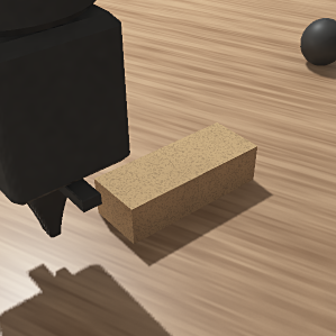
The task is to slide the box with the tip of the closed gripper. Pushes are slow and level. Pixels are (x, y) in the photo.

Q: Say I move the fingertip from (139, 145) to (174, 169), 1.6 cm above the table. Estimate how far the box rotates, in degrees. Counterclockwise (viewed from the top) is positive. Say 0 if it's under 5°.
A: 0
